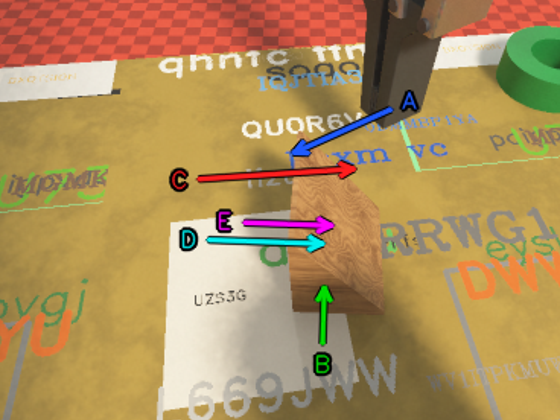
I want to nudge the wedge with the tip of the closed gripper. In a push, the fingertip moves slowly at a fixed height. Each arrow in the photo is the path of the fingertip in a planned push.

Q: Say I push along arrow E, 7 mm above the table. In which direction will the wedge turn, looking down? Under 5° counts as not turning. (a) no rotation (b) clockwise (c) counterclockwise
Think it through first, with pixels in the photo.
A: The push goes from (245, 222) to (330, 225).
In the photo, it goes mostly right.
The center of mass is at (327, 235). Projected to the push's height, it's at (326, 249).
The push's line passes above the center of mass.
Pushing right, above the center of mass, turns it clockwise.
Answer: b
